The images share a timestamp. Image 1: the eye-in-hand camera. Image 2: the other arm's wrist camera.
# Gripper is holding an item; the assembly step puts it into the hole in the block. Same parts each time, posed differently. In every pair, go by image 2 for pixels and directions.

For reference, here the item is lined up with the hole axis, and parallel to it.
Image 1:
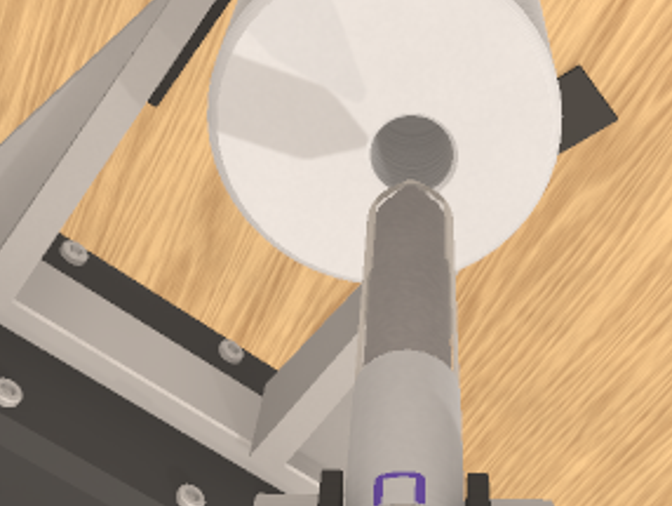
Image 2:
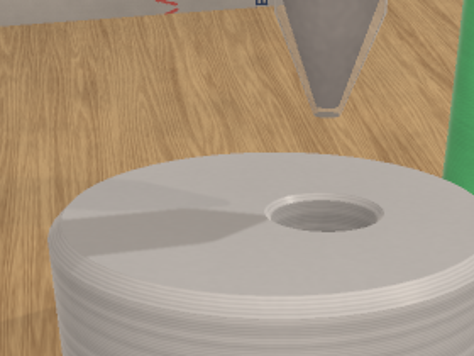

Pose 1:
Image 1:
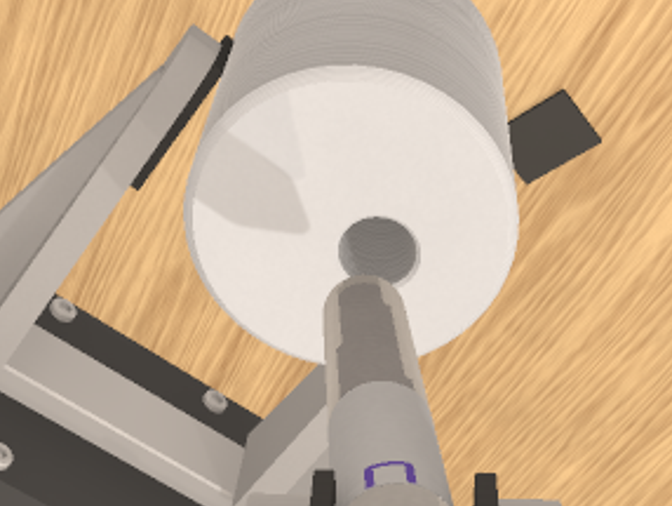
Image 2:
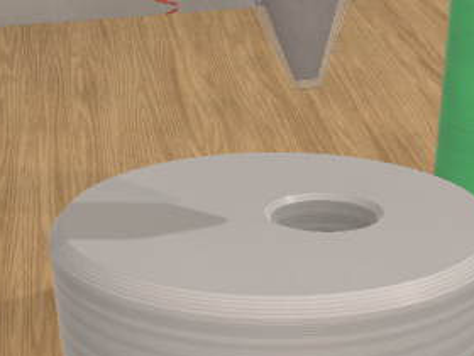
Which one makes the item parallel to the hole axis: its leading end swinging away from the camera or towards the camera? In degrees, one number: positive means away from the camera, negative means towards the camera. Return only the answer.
14

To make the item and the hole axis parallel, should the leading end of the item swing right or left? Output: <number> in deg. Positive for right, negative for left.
-5

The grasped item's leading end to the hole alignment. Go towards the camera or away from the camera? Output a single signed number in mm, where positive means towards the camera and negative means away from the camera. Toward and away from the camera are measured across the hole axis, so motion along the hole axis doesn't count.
-0.3

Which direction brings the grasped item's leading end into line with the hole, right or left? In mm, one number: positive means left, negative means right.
-1.9
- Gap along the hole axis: 11.4 mm

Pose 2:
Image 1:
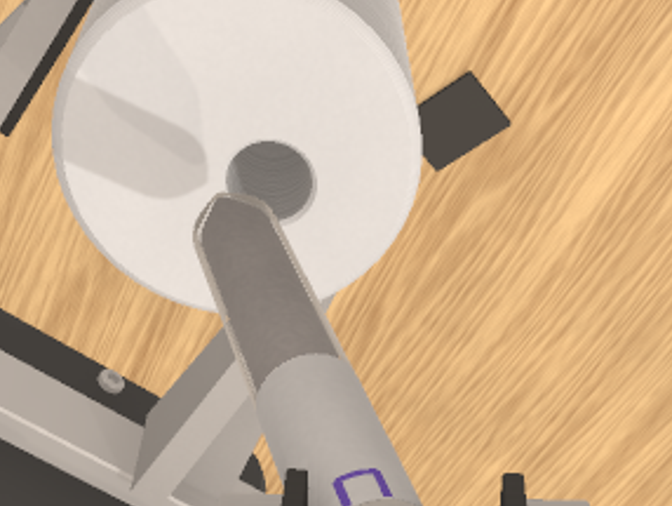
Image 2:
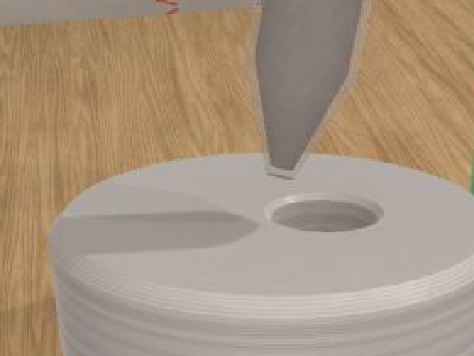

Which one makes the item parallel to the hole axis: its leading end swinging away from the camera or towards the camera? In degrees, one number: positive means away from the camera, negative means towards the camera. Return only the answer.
9

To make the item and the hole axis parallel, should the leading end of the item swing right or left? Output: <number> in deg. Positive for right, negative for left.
10

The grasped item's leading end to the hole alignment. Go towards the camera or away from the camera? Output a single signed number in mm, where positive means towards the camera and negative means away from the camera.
-3.4

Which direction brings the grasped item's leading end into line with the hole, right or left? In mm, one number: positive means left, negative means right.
-4.1
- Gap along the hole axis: 4.3 mm

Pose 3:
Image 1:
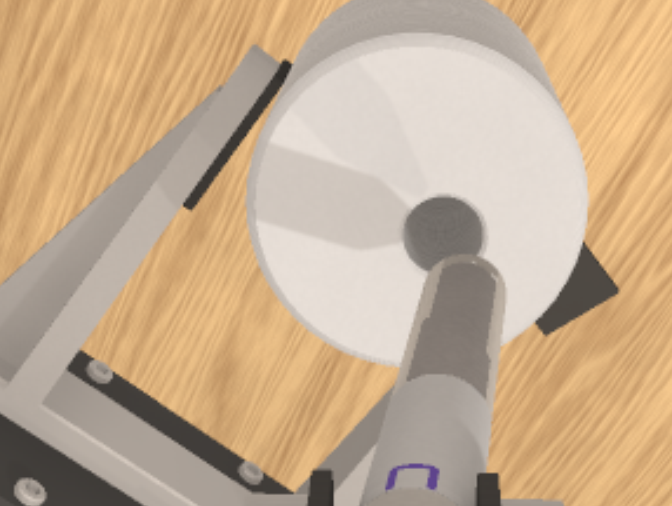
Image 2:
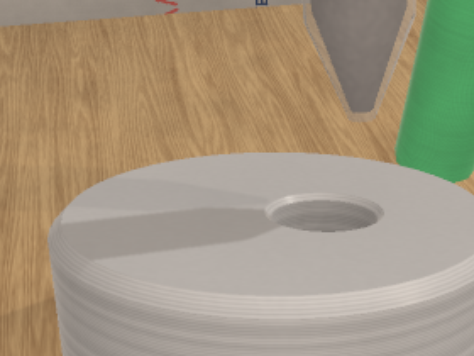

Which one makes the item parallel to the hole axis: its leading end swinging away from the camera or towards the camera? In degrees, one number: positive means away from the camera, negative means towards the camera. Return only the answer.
-4

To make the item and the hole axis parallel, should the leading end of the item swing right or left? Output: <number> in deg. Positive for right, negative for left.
-4

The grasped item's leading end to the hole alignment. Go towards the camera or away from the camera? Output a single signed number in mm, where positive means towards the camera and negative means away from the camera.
1.1

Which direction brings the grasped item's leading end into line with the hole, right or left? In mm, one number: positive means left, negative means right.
3.2
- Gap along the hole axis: 8.5 mm

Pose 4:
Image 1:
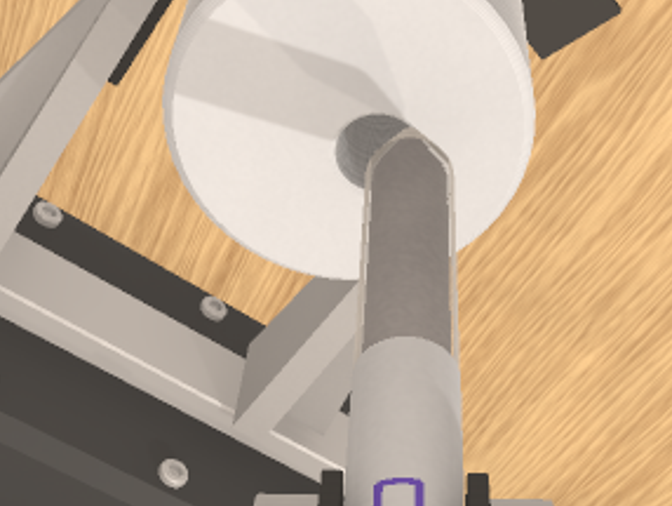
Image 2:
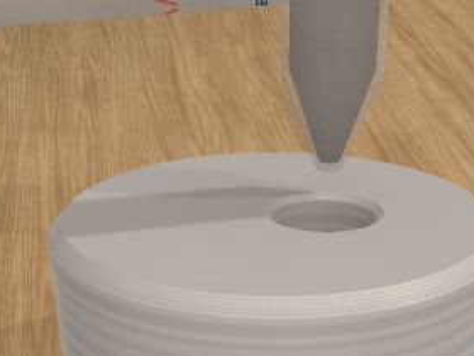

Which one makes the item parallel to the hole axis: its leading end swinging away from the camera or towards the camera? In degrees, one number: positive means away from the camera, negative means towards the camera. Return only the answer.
0

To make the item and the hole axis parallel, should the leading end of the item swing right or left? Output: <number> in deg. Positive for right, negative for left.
0

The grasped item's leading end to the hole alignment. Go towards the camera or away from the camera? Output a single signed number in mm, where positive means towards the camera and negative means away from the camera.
5.5

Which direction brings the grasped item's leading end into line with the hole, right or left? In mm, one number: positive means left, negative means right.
0.4
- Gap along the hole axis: 2.5 mm

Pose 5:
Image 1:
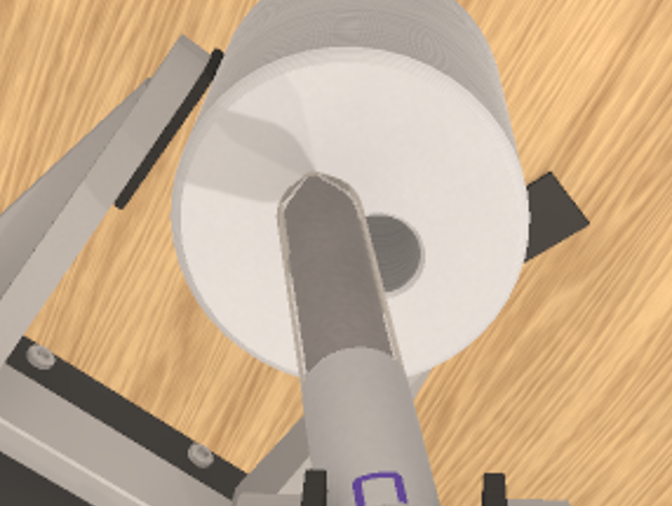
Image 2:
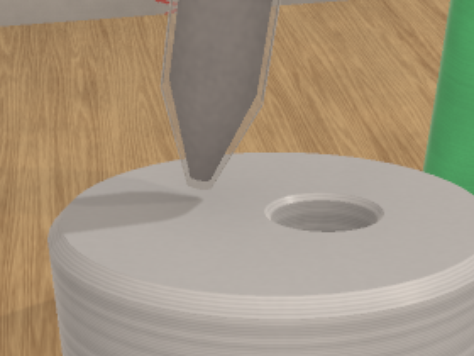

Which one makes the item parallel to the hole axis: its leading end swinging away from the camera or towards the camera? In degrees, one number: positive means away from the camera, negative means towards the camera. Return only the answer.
0

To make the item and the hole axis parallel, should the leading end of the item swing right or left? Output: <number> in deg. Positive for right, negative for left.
10

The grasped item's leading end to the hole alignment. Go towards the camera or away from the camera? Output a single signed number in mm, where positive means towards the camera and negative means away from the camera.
3.7

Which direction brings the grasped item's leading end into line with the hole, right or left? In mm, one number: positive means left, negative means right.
-12.1
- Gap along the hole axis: 1.4 mm
